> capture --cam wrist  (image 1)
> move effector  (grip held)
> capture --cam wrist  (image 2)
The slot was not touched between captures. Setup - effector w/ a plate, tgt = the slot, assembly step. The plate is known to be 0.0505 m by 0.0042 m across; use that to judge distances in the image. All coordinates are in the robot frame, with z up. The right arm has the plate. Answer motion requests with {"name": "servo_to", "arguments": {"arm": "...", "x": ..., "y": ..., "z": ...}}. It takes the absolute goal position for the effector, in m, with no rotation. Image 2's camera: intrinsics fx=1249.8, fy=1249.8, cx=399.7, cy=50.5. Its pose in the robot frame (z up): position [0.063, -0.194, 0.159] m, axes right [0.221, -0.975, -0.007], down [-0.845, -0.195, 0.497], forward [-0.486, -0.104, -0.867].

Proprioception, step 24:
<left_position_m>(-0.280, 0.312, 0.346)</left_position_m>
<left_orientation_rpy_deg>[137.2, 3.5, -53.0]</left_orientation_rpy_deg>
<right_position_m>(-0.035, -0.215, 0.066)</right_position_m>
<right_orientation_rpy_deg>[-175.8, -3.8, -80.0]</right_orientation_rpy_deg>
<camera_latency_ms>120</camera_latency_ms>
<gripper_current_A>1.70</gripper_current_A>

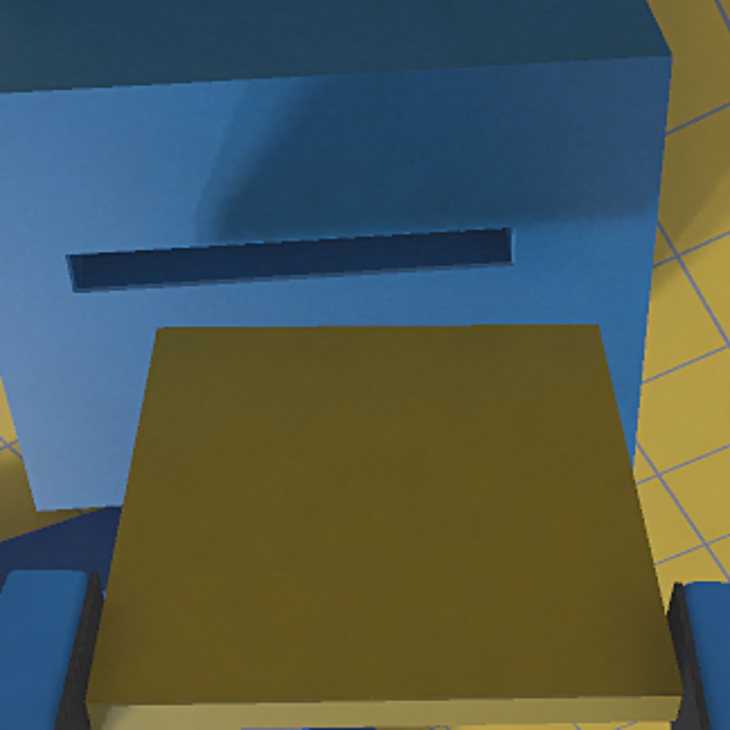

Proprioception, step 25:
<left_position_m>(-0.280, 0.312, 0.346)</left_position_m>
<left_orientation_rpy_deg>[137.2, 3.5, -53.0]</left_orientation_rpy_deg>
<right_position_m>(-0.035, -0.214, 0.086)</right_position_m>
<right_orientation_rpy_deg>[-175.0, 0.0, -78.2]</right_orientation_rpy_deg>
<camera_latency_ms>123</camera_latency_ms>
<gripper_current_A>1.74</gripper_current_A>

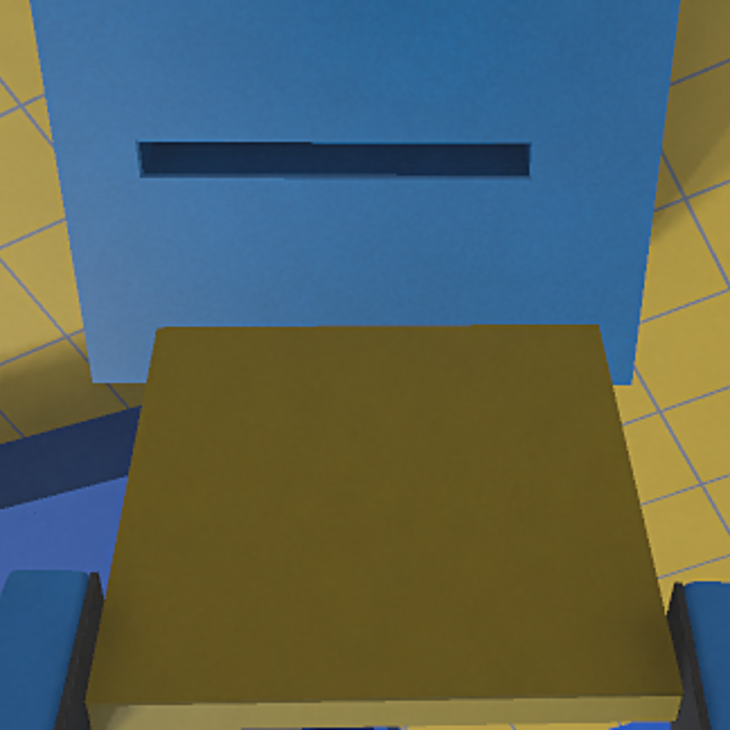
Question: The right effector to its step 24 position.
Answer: {"name": "servo_to", "arguments": {"arm": "right", "x": -0.035, "y": -0.215, "z": 0.066}}
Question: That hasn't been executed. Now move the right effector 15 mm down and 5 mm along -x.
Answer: {"name": "servo_to", "arguments": {"arm": "right", "x": -0.040, "y": -0.214, "z": 0.071}}
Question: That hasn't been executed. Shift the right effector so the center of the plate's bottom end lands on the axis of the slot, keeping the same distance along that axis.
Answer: {"name": "servo_to", "arguments": {"arm": "right", "x": -0.031, "y": -0.207, "z": 0.086}}
